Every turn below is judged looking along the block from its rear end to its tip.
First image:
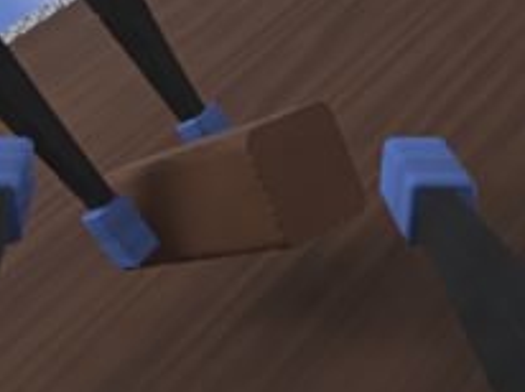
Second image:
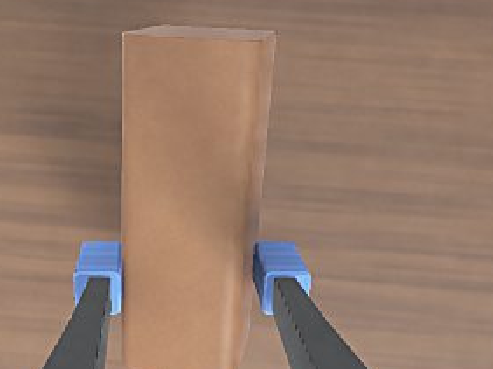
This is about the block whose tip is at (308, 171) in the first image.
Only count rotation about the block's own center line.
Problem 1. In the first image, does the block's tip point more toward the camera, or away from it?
Toward

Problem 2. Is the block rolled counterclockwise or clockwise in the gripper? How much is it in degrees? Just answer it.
17.6° counterclockwise
